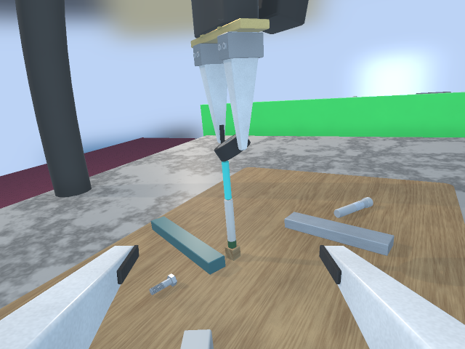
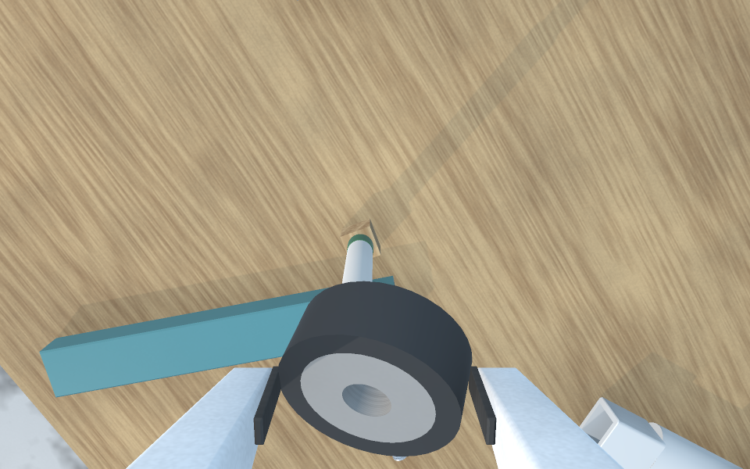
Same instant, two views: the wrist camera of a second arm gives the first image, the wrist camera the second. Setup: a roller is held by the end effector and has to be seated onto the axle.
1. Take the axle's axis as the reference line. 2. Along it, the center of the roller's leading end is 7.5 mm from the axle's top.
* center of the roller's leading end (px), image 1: (236, 152)
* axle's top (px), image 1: (225, 160)
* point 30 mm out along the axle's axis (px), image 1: (222, 127)
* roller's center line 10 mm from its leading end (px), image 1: (230, 143)
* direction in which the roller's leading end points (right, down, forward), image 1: [0.55, 0.81, 0.21]
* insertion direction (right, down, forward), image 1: [0.08, 0.95, 0.31]
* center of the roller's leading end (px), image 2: (385, 342)
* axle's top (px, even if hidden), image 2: (349, 366)
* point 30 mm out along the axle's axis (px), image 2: (341, 460)
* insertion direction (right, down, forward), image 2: [0.00, -0.25, 0.97]
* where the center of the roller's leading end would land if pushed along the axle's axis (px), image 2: (385, 326)
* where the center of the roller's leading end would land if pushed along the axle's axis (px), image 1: (236, 160)
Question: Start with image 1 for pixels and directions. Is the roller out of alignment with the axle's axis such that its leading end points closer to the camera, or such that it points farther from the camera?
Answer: closer
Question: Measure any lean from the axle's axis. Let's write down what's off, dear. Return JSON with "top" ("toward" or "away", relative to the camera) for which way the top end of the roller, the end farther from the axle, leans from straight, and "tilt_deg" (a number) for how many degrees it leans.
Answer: {"top": "away", "tilt_deg": 4}
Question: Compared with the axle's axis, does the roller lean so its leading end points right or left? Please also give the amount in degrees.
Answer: 29 degrees right
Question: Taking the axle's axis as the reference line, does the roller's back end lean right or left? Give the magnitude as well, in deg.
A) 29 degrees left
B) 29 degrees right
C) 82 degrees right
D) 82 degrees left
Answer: A
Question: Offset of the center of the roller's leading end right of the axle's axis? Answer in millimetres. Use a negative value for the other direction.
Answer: 11
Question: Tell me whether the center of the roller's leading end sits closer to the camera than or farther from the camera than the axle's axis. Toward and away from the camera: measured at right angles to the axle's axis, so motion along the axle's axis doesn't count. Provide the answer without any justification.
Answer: closer
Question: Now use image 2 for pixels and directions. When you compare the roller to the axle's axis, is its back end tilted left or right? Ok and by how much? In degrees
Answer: 15 degrees left
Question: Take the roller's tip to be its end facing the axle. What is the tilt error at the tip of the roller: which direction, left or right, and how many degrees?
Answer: Right, 15°
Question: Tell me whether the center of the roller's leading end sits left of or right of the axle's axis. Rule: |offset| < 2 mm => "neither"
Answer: right
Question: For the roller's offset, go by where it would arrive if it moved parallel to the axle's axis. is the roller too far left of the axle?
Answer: no
